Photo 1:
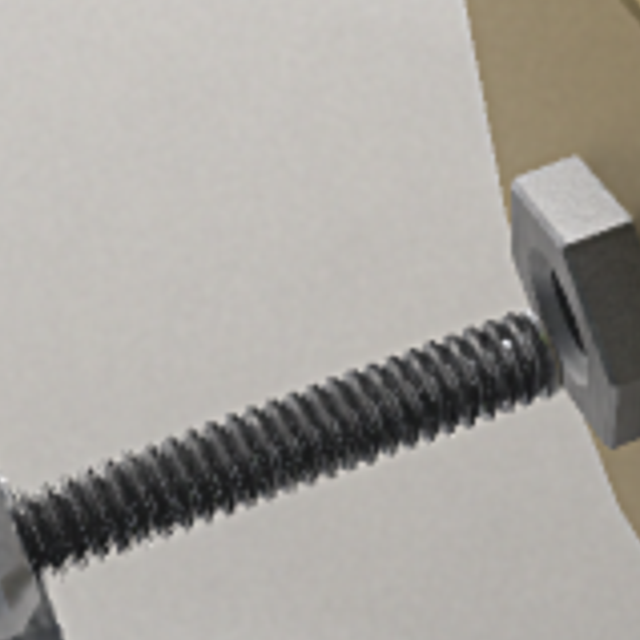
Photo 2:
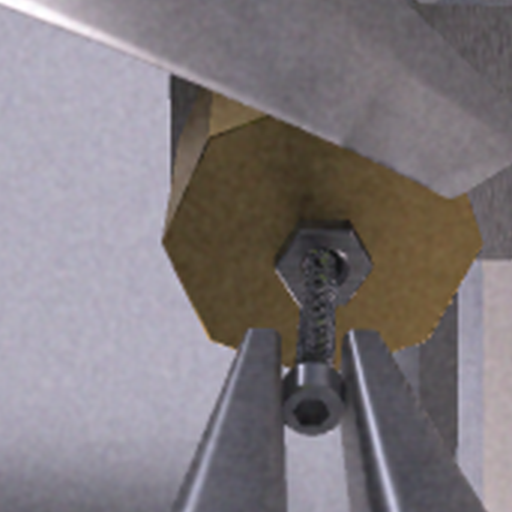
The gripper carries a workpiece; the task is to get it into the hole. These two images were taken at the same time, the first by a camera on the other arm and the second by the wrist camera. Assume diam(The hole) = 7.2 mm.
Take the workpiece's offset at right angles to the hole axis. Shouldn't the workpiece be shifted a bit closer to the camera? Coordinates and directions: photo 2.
No
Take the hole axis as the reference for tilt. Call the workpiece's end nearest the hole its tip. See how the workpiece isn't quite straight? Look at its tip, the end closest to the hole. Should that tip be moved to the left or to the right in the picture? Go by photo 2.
Left
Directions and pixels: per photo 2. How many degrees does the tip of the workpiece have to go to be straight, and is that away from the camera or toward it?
2°, toward the camera
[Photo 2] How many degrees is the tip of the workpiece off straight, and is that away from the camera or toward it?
2°, away from the camera
